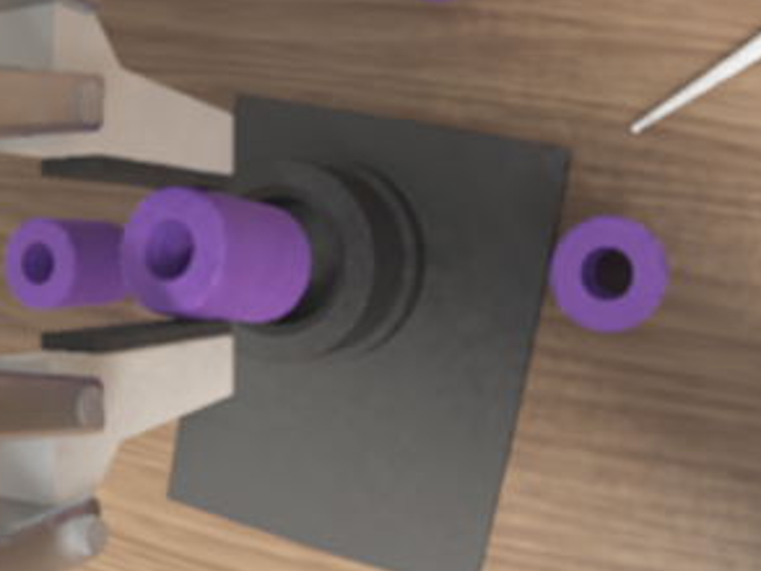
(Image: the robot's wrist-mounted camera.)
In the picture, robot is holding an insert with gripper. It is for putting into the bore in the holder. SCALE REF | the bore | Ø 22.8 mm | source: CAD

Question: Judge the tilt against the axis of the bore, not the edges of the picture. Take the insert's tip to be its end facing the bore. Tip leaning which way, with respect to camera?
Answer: Toward the camera.

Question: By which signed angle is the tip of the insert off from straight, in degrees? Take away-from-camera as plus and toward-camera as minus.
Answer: -6.9°

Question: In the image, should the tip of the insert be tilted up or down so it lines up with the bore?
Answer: up

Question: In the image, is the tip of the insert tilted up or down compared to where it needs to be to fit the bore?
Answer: down

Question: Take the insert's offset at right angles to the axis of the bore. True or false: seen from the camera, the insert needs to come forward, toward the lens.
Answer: False

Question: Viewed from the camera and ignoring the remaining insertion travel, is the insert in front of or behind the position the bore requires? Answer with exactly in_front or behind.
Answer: in_front

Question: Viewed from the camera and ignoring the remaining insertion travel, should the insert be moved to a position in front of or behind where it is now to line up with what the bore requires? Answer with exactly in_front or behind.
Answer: behind
